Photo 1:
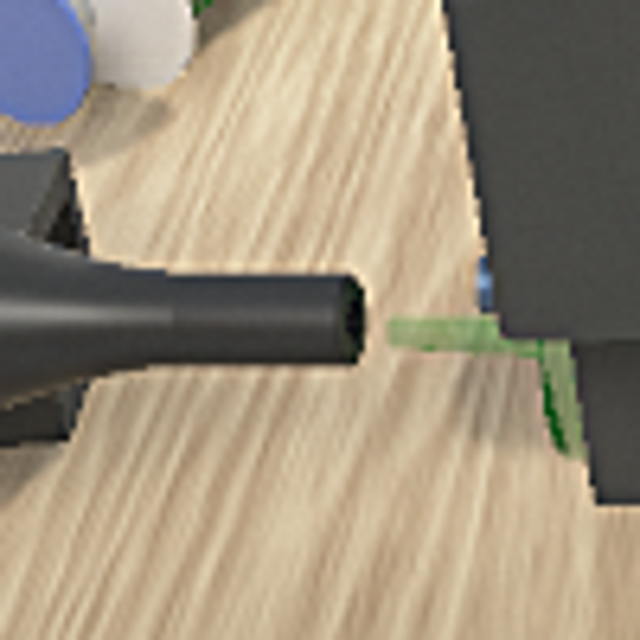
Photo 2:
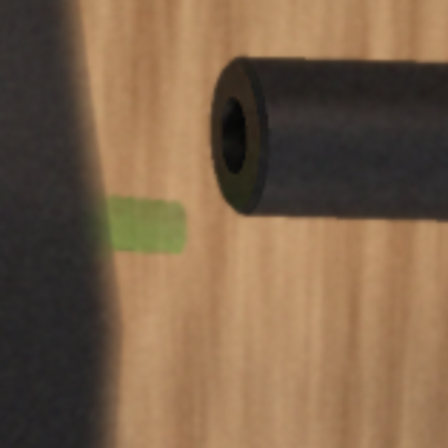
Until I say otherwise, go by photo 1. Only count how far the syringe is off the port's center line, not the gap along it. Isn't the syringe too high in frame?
No
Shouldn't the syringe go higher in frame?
Yes
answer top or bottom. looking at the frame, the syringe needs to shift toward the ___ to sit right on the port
top
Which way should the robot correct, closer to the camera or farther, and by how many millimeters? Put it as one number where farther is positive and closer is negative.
-11.7 mm
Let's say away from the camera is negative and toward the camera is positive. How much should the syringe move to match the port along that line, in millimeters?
+11.7 mm
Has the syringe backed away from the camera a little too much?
Yes
